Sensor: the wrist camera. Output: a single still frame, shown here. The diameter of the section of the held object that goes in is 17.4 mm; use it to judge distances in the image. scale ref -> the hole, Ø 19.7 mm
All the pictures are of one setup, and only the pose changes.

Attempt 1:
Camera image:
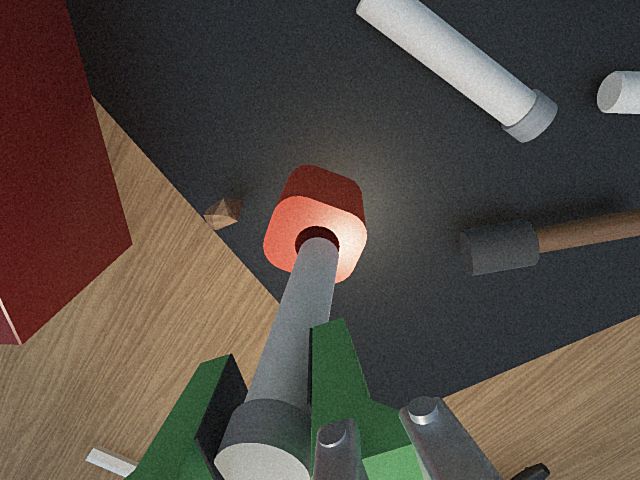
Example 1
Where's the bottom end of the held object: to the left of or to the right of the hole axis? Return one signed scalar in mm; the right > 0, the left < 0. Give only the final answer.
1.3
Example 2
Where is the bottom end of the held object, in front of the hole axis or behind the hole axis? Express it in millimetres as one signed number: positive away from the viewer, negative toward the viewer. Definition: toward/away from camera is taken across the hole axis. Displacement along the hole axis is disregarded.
2.7
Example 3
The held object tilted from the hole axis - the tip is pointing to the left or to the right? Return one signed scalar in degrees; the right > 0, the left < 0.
4
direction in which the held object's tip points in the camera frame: [0.11, -0.45, 0.89]

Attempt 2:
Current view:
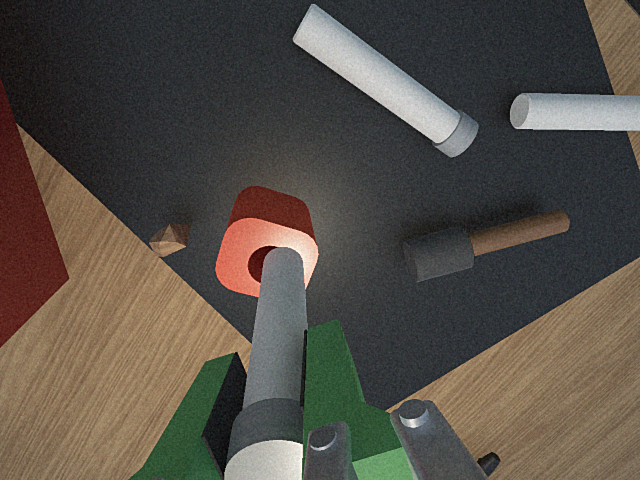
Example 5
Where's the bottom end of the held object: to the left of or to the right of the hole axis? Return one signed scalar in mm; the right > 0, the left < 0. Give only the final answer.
5.8
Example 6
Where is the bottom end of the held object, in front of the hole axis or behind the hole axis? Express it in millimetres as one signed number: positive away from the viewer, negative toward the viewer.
-1.8
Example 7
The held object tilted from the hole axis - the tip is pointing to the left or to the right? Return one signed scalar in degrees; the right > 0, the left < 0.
2
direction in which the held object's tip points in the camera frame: [-0.08, -0.40, 0.91]

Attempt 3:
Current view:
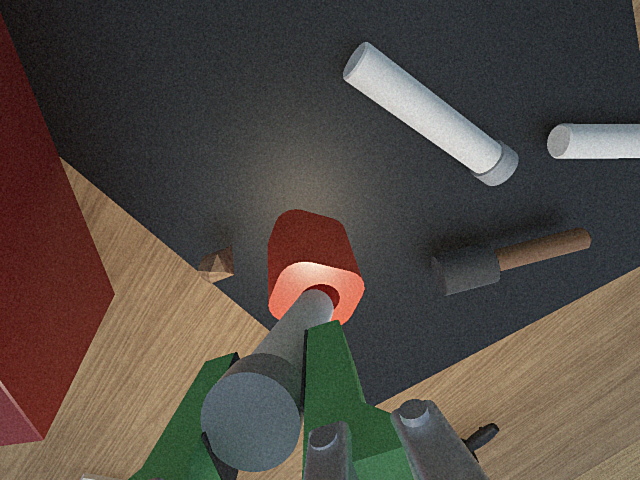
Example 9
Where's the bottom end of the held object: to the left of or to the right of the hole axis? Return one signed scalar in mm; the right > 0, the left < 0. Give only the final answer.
-2.8
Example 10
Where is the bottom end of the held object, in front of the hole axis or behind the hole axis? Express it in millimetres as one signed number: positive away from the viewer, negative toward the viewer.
-2.6
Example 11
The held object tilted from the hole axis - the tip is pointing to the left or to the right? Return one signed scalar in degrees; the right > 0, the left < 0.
10
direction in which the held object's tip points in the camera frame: [0.11, -0.06, 0.99]

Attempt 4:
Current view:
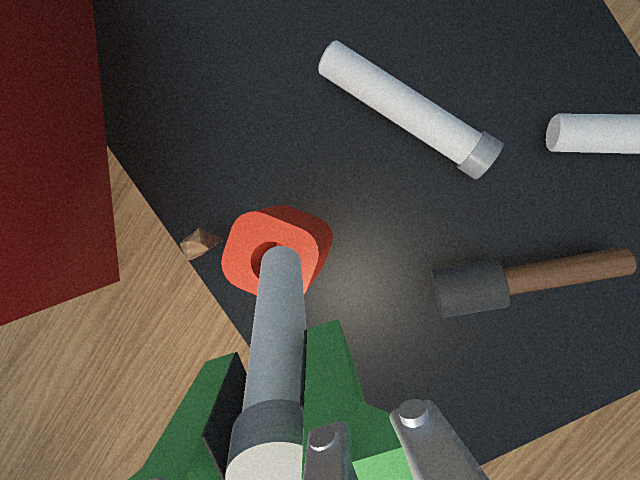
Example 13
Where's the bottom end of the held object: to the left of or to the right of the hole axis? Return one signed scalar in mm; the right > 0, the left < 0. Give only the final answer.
5.5
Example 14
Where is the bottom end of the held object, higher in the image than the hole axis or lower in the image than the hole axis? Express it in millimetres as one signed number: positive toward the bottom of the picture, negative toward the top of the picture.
-1.1
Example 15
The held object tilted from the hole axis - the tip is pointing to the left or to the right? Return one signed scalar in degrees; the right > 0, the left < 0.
-14
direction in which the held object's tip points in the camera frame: [-0.09, -0.41, 0.91]

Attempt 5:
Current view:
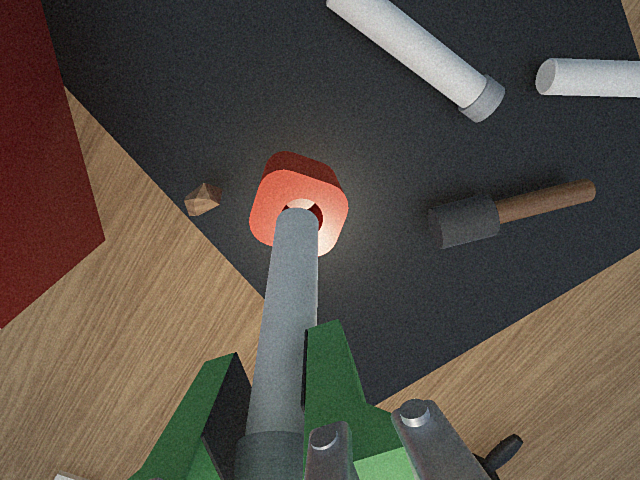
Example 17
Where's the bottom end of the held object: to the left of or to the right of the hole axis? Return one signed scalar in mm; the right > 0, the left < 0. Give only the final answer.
-1.8
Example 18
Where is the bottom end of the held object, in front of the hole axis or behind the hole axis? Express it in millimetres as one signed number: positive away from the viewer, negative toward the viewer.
-4.9
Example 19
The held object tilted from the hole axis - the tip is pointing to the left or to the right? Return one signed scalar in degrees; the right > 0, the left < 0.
5
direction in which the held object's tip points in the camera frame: [0.00, -0.68, 0.74]

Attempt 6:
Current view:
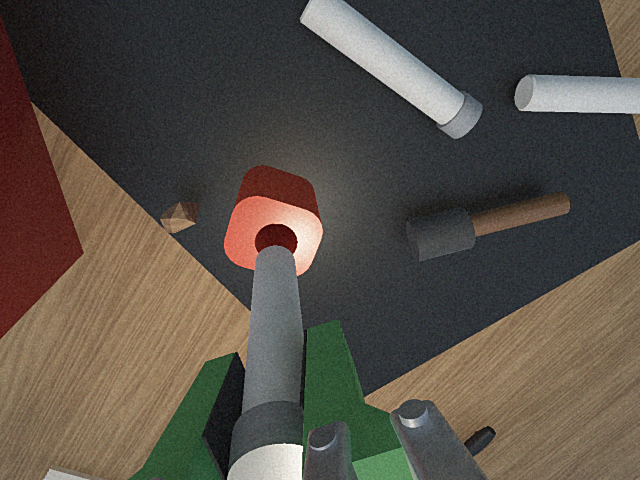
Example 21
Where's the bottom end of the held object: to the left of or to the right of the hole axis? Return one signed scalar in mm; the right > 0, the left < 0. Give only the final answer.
-0.1
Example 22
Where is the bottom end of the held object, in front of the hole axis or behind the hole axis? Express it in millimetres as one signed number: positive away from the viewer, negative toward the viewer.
3.7
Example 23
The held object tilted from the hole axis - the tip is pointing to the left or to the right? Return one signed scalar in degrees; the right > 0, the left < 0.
-1
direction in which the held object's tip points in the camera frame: [-0.12, -0.41, 0.90]

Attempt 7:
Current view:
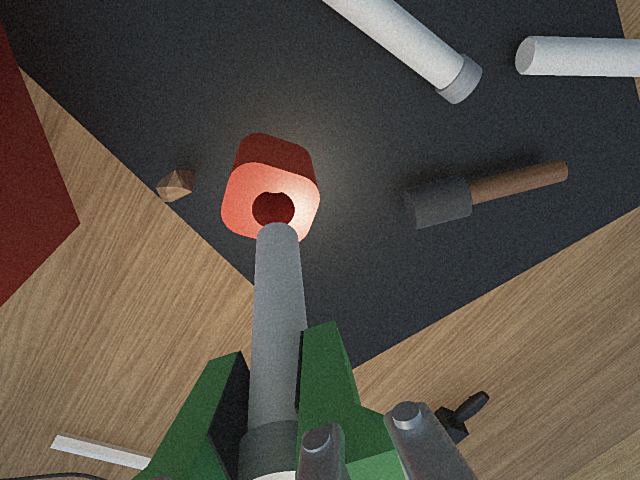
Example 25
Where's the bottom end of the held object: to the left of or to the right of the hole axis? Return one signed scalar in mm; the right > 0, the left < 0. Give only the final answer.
1.9
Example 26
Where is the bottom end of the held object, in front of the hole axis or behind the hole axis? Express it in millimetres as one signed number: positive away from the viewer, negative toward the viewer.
3.7
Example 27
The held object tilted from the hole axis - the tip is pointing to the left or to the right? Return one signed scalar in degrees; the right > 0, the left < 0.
-1
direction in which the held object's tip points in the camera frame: [-0.12, -0.58, 0.81]
